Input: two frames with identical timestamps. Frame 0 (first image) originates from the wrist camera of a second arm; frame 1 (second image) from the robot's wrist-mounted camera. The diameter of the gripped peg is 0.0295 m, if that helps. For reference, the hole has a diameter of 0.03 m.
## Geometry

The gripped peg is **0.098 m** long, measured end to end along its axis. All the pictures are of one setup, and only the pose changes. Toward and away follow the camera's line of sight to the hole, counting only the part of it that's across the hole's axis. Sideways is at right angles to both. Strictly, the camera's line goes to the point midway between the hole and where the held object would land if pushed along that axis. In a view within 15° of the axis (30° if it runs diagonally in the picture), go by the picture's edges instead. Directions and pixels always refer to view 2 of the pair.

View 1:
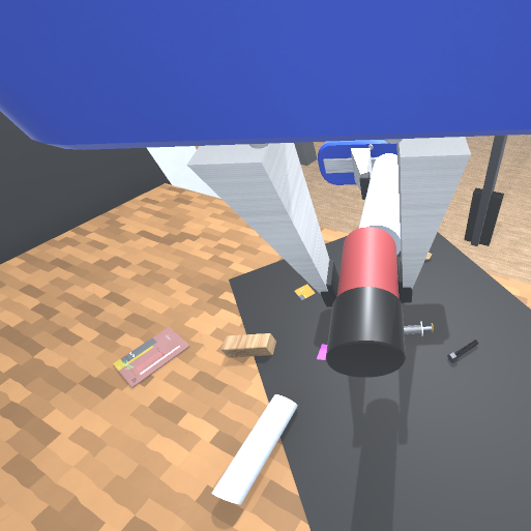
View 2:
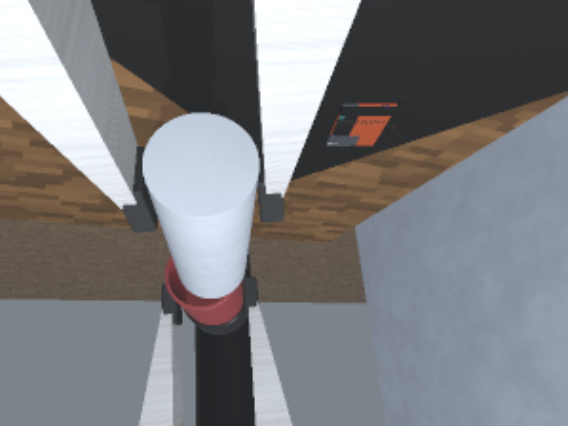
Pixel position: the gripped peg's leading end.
[211, 265]
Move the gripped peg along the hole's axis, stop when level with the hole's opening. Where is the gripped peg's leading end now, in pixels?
[213, 268]
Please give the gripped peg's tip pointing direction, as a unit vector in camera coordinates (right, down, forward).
[-0.11, 0.35, 0.93]
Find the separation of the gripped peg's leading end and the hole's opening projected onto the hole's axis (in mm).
6

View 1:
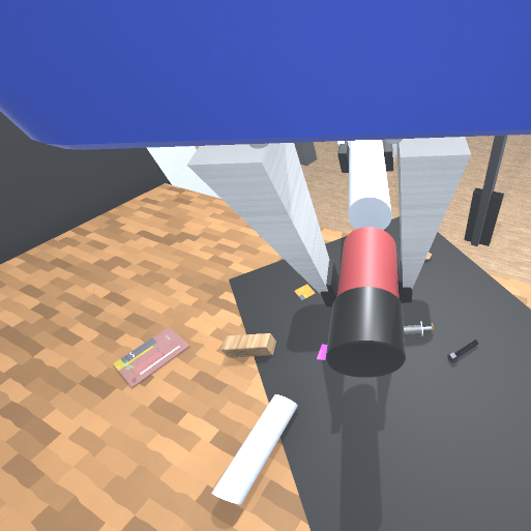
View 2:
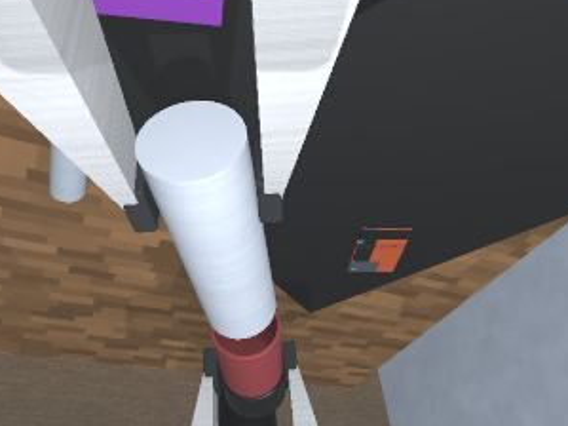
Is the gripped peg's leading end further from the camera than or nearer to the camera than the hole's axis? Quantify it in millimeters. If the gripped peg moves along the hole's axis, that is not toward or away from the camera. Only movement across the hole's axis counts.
5 mm nearer
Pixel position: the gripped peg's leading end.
[241, 305]
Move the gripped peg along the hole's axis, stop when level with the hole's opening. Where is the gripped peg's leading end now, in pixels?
[246, 334]
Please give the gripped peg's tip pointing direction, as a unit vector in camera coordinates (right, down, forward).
[0.06, 0.58, 0.81]
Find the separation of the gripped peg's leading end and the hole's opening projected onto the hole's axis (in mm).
27

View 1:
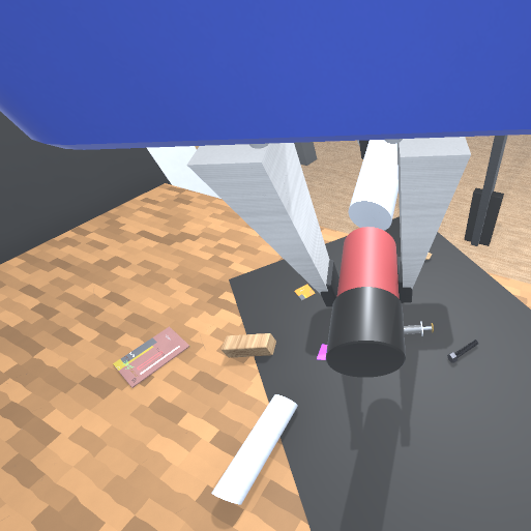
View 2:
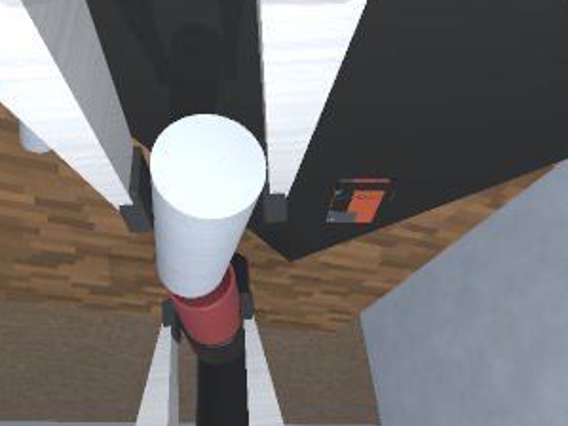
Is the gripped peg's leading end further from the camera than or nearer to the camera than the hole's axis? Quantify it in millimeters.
5 mm nearer
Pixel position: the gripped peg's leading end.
[191, 263]
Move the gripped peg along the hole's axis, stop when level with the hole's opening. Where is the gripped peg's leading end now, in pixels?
[200, 288]
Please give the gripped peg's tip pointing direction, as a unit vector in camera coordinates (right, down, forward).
[-0.22, 0.34, 0.92]
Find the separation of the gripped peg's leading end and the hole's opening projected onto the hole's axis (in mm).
25

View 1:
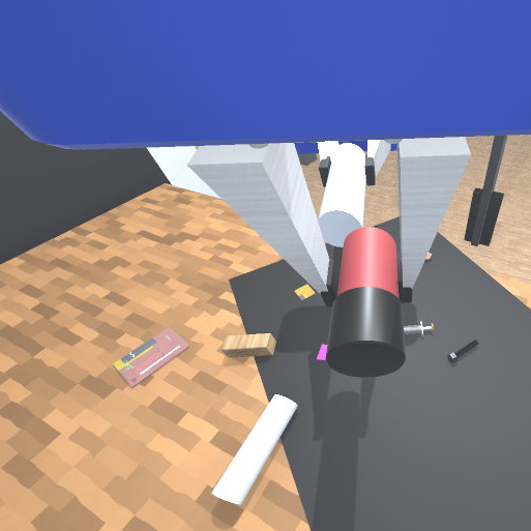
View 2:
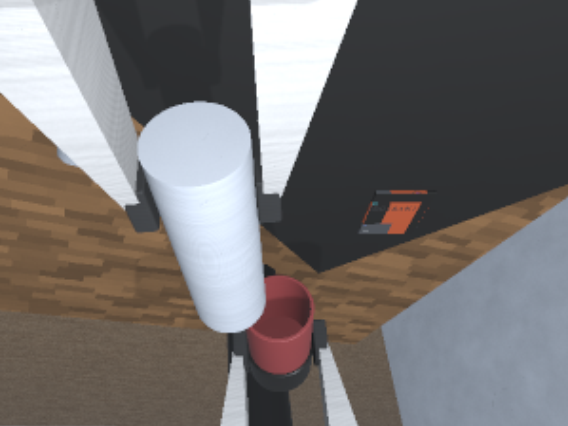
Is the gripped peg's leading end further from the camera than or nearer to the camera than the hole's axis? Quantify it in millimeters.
1 mm nearer
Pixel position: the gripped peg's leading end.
[230, 299]
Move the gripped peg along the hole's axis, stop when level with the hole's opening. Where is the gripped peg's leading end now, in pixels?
[234, 315]
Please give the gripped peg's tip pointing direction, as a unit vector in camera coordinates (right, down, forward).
[0.00, 0.55, 0.83]
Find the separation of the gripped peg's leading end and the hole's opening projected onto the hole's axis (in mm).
17

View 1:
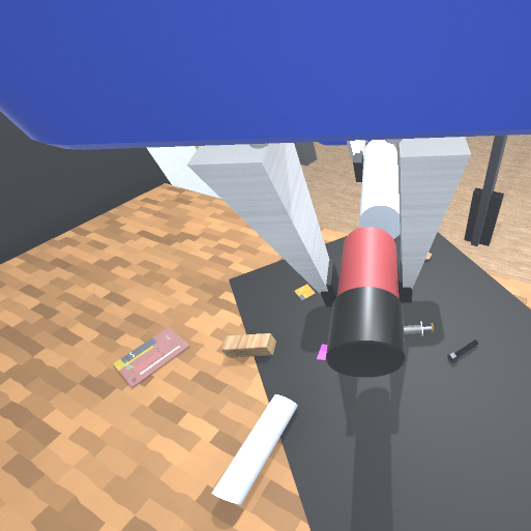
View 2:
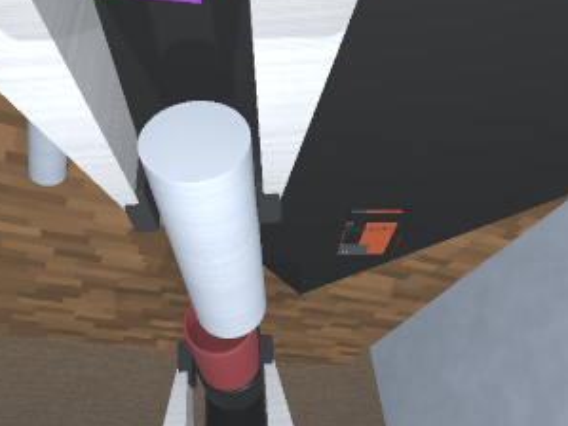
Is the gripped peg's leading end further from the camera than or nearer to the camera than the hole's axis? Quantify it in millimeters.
4 mm nearer
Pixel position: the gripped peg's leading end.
[230, 305]
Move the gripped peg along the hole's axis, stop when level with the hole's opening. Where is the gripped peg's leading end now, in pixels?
[235, 325]
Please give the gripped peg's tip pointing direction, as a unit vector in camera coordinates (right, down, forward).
[0.01, 0.58, 0.82]
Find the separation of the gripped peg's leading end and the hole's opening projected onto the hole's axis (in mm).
20

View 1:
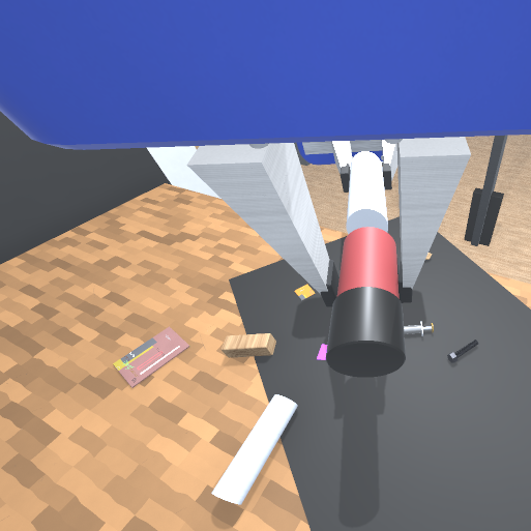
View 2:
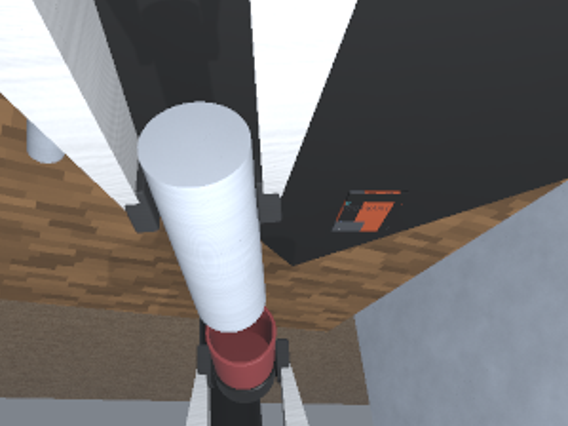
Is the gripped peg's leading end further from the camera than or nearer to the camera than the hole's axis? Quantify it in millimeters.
5 mm further
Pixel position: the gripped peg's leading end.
[230, 299]
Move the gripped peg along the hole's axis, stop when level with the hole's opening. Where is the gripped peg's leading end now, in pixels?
[234, 321]
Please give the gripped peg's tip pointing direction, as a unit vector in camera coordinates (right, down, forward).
[0.00, 0.55, 0.84]
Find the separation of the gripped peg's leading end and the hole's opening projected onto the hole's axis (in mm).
28
